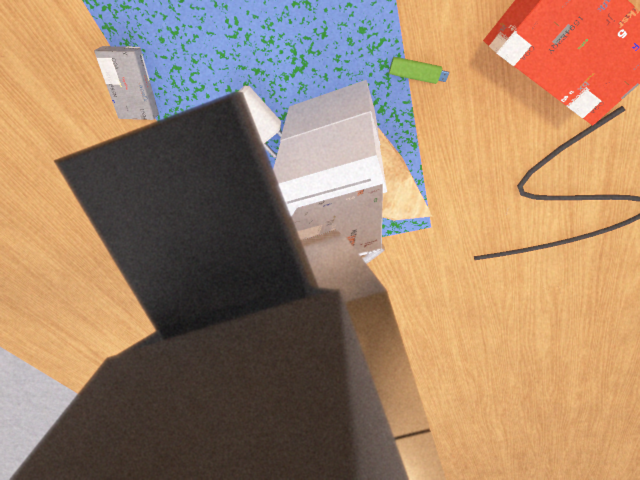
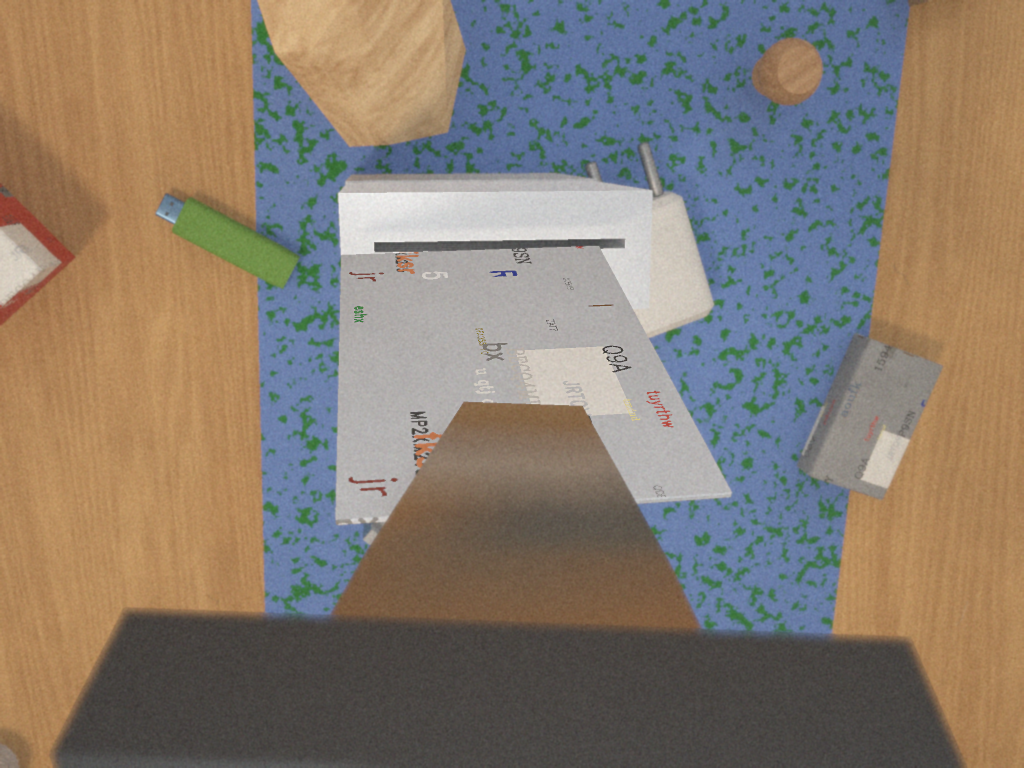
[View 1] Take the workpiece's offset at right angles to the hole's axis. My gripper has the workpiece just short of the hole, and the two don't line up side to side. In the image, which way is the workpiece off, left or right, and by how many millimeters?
Right, 6.8 mm
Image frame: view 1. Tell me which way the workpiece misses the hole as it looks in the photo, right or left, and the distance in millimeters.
Right, 6.8 millimeters
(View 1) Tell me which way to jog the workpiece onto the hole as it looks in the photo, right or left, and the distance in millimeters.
Left, 6.8 millimeters
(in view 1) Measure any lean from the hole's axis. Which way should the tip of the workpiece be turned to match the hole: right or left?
Left
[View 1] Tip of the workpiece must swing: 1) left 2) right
1
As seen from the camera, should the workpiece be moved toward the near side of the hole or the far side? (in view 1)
far
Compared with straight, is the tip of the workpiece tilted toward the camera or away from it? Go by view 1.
The tip is tilted 16° away from the camera.
